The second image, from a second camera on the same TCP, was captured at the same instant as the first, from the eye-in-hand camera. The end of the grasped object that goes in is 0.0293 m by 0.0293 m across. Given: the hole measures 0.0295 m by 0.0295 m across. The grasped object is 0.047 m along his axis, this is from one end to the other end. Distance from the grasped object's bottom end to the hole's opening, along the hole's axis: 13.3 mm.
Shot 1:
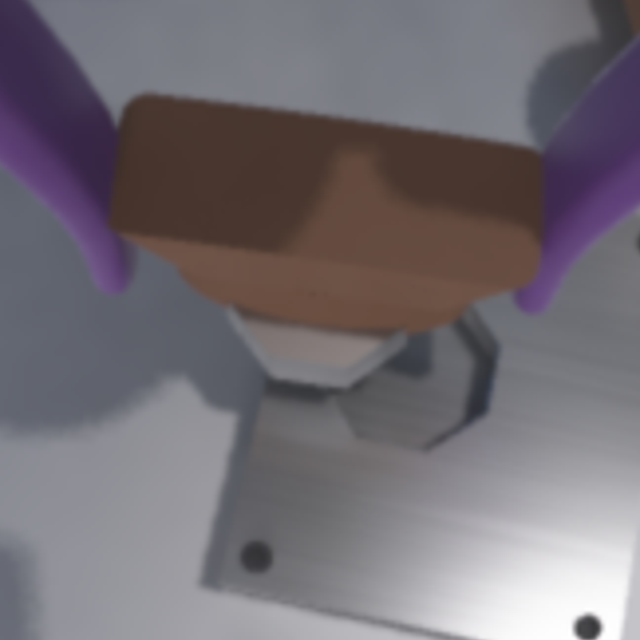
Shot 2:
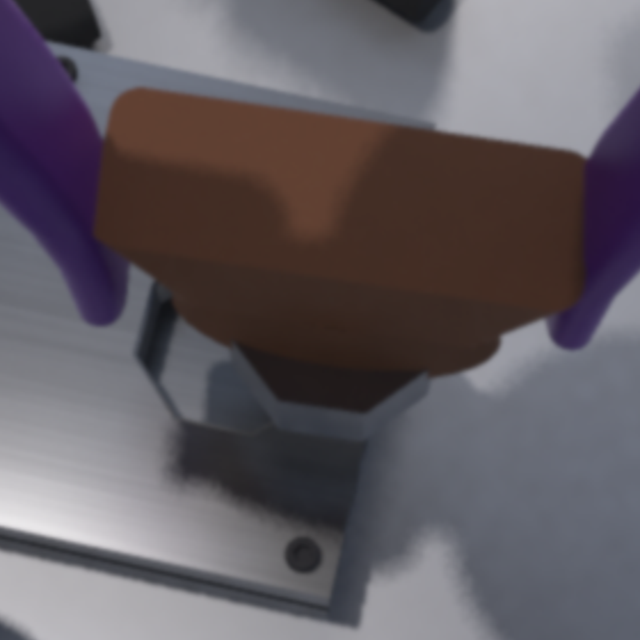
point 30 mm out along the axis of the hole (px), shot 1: [425, 307]
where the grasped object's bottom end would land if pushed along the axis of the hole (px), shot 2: [333, 377]
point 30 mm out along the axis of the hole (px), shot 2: [225, 257]
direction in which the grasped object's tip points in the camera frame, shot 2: [-0.03, 0.27, 0.96]
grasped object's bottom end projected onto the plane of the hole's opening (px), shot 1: [321, 325]
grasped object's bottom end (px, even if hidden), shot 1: [322, 301]
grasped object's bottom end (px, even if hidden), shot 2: [335, 346]
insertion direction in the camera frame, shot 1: [-0.02, 0.21, 0.98]
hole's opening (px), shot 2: [235, 338]
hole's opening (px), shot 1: [409, 361]

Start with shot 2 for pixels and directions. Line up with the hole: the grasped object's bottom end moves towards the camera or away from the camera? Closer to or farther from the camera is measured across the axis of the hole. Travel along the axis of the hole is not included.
away

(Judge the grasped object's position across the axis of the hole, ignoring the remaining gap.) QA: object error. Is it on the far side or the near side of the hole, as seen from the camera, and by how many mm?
Near side, 7.2 mm

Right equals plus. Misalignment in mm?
15.3 mm

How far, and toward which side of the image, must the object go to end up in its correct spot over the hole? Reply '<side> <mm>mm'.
left 15.3mm
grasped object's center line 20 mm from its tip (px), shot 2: [338, 292]
